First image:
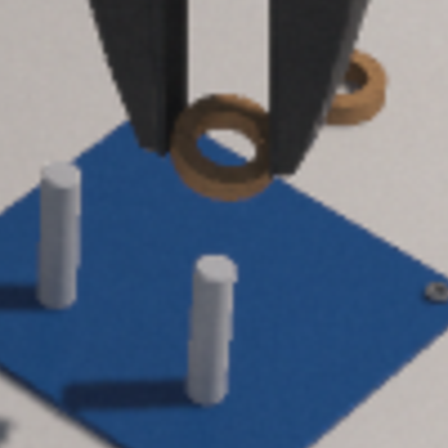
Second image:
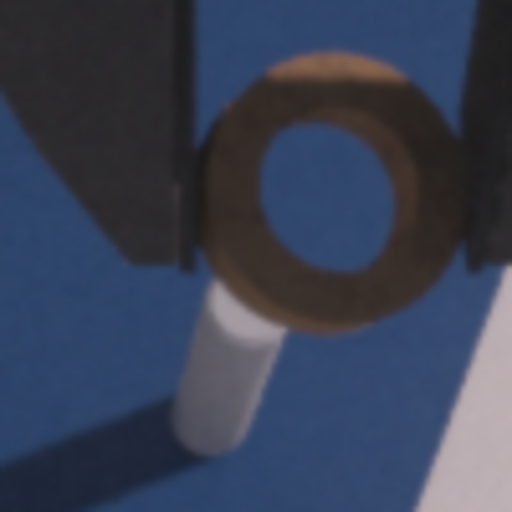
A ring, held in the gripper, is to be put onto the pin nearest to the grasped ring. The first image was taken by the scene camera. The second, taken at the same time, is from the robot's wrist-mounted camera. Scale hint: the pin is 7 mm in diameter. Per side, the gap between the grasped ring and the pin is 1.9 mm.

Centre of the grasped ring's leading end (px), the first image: [224, 156]
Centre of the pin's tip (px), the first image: [214, 266]
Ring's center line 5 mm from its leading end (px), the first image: [228, 139]
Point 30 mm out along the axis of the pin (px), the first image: [224, 132]
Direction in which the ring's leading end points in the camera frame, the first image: [-0.07, 0.66, 0.74]
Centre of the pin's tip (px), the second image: [249, 303]
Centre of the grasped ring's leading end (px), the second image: [317, 203]
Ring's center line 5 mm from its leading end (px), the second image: [339, 189]
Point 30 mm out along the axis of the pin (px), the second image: [304, 144]
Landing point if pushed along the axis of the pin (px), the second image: [264, 342]
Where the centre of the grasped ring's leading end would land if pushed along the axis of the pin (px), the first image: [215, 279]

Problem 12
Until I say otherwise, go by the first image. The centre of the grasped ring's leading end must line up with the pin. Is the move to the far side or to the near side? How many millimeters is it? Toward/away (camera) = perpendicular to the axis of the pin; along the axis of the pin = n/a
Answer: Far side, 3 mm

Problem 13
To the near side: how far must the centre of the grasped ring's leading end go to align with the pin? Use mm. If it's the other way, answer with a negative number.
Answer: -3

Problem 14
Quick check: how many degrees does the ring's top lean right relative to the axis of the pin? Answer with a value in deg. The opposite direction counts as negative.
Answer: 5

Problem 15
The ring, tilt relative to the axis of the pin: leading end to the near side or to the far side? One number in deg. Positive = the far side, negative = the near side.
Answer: 14

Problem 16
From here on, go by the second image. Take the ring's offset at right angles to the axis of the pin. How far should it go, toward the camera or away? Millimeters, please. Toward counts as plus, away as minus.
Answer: -3 mm

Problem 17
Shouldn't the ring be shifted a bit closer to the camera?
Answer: No
